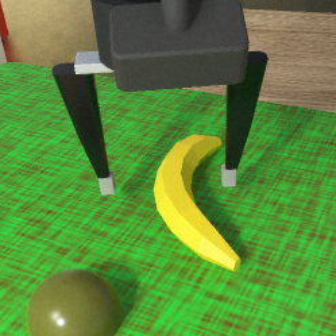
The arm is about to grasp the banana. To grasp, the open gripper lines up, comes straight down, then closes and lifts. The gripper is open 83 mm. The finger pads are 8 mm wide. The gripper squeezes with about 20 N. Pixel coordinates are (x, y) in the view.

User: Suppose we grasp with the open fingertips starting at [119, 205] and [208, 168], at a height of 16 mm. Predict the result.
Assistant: It slips out of the fingers as they lift.
